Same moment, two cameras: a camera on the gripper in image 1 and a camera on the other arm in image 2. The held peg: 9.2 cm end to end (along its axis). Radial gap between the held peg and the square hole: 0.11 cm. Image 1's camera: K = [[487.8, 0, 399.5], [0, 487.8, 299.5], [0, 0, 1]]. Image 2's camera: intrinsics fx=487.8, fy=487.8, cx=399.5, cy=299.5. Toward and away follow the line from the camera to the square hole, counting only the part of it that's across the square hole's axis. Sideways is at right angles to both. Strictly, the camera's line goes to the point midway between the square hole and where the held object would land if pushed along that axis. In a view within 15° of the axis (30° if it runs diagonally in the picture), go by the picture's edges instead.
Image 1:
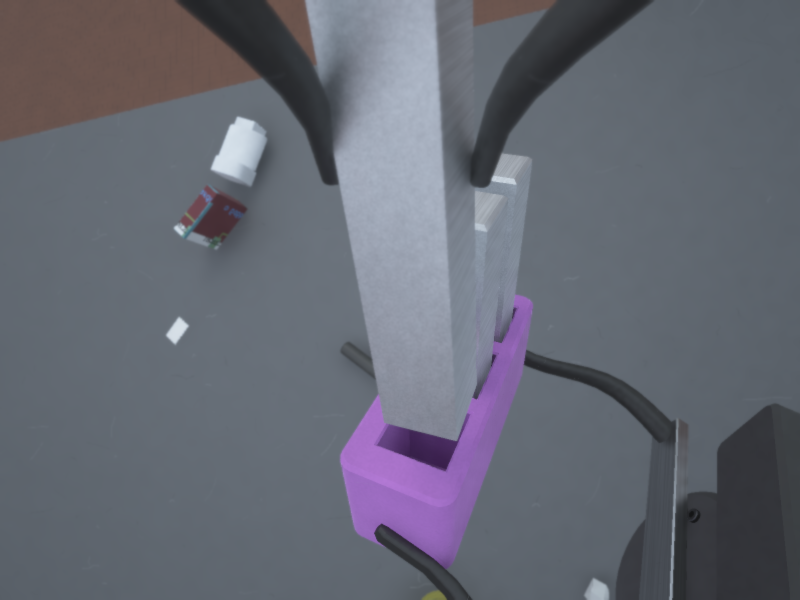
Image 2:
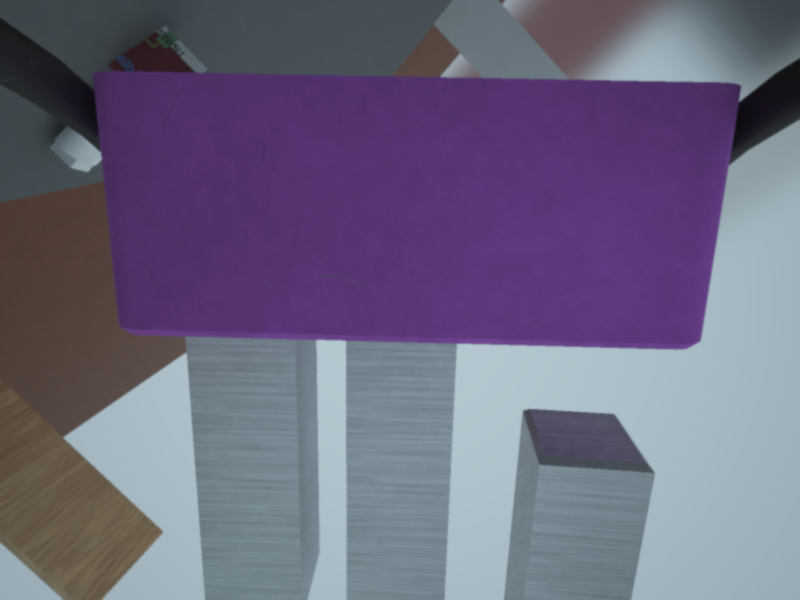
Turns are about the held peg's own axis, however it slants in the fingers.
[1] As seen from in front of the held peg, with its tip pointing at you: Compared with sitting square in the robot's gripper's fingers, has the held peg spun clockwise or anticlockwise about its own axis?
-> anticlockwise

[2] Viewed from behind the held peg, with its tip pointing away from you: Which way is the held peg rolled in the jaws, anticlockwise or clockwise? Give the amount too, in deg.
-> 20° clockwise

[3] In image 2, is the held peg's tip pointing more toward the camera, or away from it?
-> toward

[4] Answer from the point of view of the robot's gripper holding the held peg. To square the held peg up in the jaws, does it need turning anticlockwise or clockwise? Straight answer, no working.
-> anticlockwise
